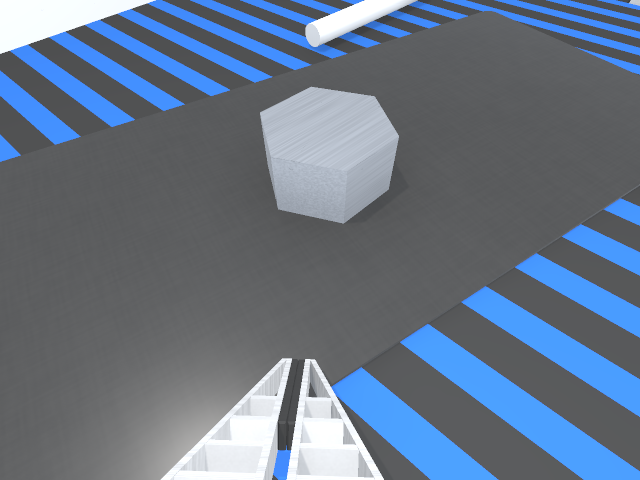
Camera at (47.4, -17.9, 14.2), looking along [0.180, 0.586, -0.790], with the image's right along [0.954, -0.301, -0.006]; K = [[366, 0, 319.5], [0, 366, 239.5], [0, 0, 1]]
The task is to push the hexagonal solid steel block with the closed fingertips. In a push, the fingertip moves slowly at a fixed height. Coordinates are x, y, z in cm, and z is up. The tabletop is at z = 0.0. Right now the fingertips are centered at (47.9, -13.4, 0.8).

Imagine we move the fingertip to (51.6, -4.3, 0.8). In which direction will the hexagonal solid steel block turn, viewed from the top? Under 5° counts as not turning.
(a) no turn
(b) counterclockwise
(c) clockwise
a
